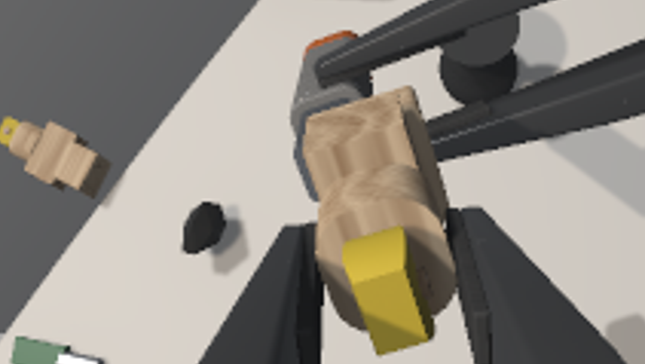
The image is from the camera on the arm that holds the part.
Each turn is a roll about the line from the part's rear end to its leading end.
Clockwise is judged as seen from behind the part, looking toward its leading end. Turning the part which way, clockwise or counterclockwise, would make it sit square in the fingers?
Clockwise
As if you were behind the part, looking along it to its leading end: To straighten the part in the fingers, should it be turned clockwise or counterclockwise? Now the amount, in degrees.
Clockwise, 12 degrees
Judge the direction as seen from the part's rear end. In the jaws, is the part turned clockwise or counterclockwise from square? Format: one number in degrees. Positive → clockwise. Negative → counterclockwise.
-12
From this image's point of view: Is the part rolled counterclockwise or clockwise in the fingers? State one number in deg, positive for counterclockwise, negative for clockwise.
12
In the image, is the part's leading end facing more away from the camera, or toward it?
Away
